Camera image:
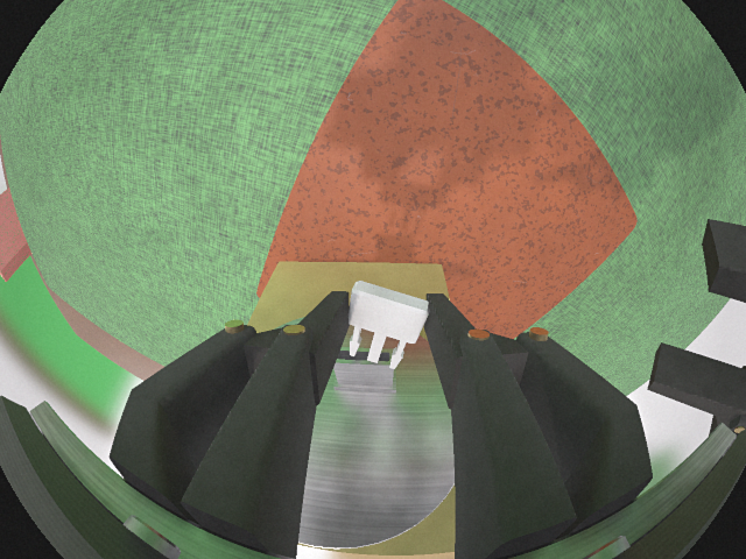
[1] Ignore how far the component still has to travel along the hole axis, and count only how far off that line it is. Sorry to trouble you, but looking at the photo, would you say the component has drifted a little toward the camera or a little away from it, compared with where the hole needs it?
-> toward

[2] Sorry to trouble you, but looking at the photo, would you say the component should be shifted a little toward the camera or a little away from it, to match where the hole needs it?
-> away

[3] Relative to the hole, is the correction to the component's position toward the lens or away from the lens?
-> Away from the lens

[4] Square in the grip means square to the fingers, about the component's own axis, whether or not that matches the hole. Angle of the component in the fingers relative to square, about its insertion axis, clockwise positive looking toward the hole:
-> +12°

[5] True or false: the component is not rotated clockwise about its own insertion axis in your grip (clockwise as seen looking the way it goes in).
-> False

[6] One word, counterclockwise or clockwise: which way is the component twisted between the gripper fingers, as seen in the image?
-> clockwise

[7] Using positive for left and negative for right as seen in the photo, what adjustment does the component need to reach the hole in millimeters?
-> +4.1 mm

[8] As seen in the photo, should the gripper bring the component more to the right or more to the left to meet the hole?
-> It should bring it more to the left.

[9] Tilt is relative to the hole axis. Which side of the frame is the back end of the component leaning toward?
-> Right

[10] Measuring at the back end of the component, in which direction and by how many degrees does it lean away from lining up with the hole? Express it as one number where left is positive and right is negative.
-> -11°

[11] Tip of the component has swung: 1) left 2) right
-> 1

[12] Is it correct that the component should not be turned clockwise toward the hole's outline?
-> Yes

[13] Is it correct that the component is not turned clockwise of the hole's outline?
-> No

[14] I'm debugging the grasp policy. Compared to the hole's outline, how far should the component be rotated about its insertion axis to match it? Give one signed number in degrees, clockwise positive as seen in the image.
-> -12°
